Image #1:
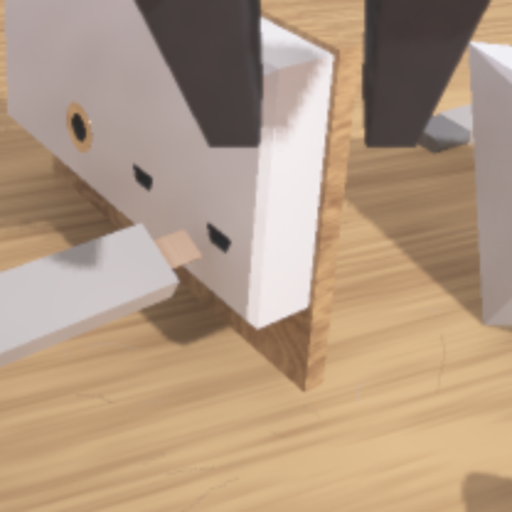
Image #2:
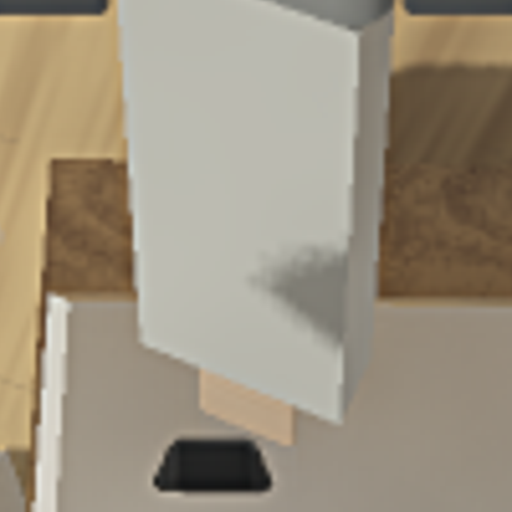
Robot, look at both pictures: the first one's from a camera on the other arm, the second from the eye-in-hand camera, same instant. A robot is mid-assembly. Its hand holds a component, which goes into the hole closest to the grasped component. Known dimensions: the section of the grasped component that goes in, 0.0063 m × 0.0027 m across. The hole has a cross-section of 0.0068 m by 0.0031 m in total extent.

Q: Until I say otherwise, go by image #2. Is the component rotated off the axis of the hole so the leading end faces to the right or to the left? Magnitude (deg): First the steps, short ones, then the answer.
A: Leading end at (255, 412)
30 mm back along its center line: (255, 125)
If it were straight, that would be at (271, 126)
The difference has a component of 16.0 px to the left
At about 19.16 px/mm, that's 16.0 / 19.16 = 0.8 mm
Its back end leans asin(0.8 / 30) = 2° that way, so its leading end points to the right
Answer: right, 2 deg
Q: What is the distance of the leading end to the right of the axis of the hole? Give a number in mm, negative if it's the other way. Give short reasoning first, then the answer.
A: Leading end at (255, 412), hole at (213, 465)
Gap along the axis ≈ 4.1 mm
Pushed straight in, it lands at (253, 444)
Its miss has a component of 39.3 px to the right
Scale that way ≈ 16.03 px/mm
Offset = 39.3 / 16.03 = 2.5 mm
Answer: 2.5
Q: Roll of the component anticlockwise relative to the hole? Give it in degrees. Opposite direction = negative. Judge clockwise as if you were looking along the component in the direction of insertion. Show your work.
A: Across its leading end, its midline runs from (209, 393) to (301, 431)
Matched to the hole, that would run from (205, 412) to (305, 412)
So it's rolled about 24° clockwise
Answer: -24
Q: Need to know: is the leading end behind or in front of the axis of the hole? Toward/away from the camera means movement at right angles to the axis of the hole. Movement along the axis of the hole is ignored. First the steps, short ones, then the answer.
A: Image #2: leading end at (255, 412), hole at (213, 465)
Image #1: leading end at (191, 246), hole at (218, 239)
Let g be the gap along the axis, d the offset away from image #2's camera, and s the offset to the right in image #2
s ≈ 2.5 mm
In image #2 it looks 3.2 mm out along the axis: 0.46 g + 0.89 d - 0.02 s = 3.2
In image #1 it looks 5.0 mm out along the axis: 0.86 g + 0.33 d + 0.39 s = 5.0
Solving: g = 4.1 mm, d = 1.5 mm
Answer: behind
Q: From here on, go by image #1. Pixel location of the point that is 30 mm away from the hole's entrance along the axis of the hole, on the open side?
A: (64, 294)
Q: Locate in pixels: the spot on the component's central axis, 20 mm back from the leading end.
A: (91, 284)
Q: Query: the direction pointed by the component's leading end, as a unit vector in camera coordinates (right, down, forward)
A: [0.74, -0.19, 0.64]
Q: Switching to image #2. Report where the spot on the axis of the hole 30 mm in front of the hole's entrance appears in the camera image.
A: (221, 193)
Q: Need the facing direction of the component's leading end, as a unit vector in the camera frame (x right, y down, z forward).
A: [0.00, 0.69, 0.73]
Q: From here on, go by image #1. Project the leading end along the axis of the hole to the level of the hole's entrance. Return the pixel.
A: (209, 239)
